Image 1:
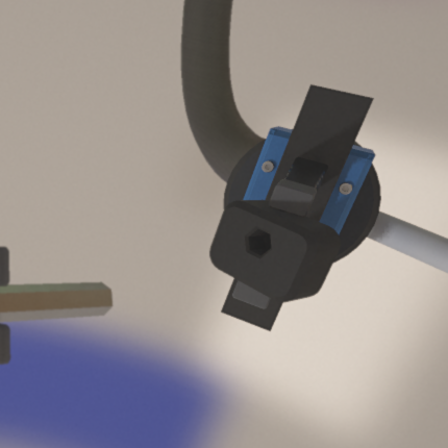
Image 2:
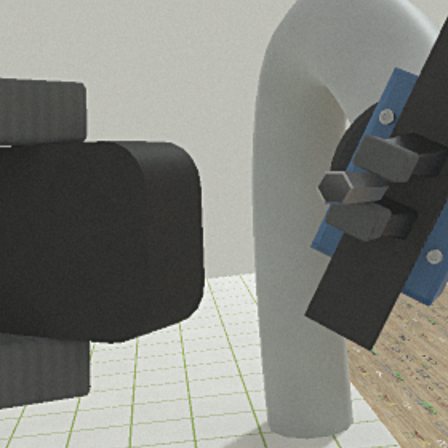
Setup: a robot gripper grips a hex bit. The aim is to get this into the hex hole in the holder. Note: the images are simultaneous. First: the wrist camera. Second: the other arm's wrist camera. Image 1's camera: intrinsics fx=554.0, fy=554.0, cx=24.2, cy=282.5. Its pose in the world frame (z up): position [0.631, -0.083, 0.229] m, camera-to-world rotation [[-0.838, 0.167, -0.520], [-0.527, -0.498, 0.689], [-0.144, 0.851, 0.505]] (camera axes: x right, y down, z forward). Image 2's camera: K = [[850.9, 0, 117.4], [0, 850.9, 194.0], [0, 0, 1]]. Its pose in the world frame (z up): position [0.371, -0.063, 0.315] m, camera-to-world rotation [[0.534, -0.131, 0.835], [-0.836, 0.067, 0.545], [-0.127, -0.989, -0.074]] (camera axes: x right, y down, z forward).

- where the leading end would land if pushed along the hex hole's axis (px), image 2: (156, 209)
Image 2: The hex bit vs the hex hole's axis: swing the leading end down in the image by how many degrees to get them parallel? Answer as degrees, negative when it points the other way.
+1
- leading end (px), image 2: (334, 187)
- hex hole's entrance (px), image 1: (258, 242)
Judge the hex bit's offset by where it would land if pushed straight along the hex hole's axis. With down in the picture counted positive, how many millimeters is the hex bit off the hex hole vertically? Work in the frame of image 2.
-4.8 mm
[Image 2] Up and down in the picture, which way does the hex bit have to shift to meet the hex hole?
Down
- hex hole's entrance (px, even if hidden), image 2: (104, 250)
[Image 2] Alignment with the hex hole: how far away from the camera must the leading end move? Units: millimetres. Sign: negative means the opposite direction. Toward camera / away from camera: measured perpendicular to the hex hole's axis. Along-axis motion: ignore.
+9.8
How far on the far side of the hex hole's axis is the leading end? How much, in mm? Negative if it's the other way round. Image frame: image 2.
-9.8
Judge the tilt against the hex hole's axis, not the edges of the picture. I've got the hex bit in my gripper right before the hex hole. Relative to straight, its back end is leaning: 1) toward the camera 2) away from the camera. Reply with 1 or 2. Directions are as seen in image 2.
2
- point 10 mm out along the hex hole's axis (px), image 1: (239, 244)
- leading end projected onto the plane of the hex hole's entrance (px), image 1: (275, 271)
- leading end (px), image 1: (104, 298)
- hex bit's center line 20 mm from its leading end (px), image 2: (353, 186)
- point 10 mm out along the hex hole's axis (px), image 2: (140, 244)
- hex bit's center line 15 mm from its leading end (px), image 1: (51, 301)
